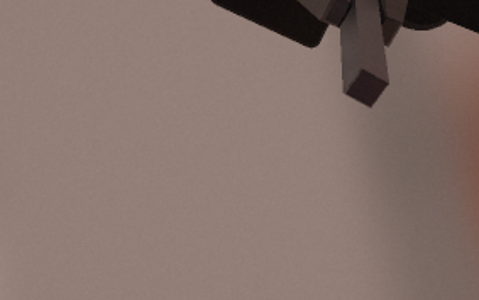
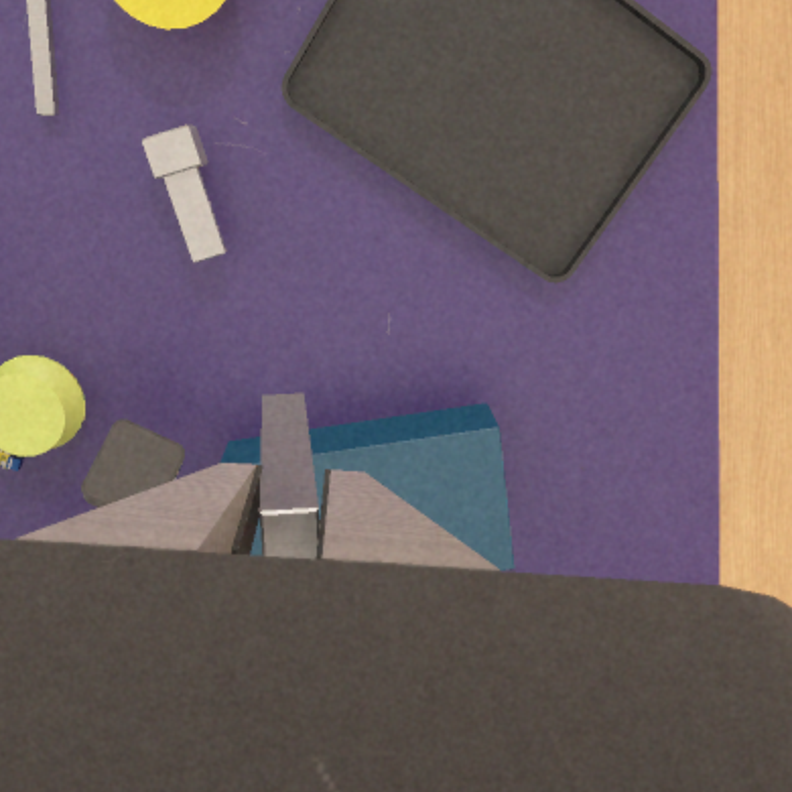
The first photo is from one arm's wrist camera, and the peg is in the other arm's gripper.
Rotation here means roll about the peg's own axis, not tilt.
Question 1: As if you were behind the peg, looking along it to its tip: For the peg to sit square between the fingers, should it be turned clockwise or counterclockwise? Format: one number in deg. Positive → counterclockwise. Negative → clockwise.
-6
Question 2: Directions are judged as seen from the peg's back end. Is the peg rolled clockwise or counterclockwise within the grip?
counterclockwise
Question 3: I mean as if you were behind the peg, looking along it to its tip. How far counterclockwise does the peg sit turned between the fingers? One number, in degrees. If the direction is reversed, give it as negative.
6
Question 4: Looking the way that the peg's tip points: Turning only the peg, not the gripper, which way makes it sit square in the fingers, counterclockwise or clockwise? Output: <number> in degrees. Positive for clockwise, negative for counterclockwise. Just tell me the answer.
6
